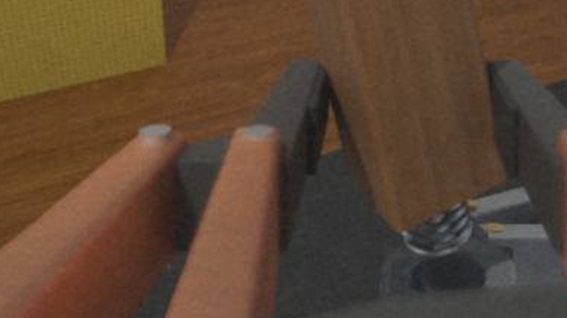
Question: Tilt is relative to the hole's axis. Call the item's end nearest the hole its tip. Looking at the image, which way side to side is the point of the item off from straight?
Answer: Right
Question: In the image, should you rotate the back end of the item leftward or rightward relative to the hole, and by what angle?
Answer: Rightward, 8°
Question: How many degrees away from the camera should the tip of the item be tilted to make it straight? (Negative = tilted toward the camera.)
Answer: -8°
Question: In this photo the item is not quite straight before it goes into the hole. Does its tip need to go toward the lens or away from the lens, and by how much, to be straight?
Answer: Toward the lens, 8°
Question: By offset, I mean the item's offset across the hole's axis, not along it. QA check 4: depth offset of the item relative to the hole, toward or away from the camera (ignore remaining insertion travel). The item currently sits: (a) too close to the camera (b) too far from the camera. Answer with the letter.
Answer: b
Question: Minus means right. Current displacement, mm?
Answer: 1.4 mm
